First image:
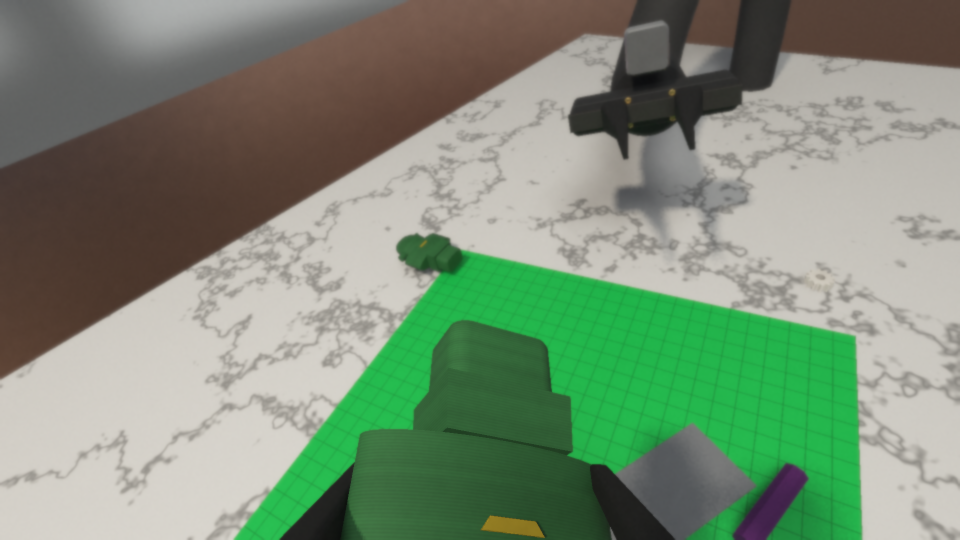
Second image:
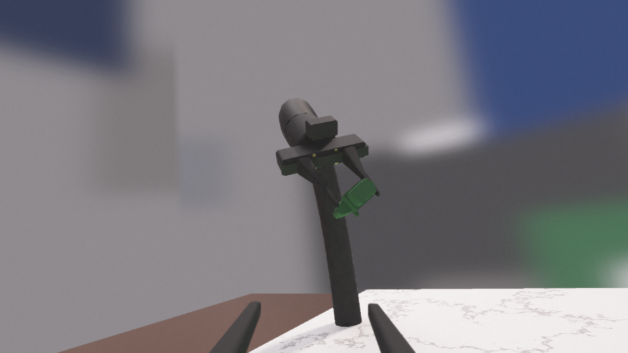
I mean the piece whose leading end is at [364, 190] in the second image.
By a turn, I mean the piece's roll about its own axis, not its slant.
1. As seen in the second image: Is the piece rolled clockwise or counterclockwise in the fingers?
counterclockwise
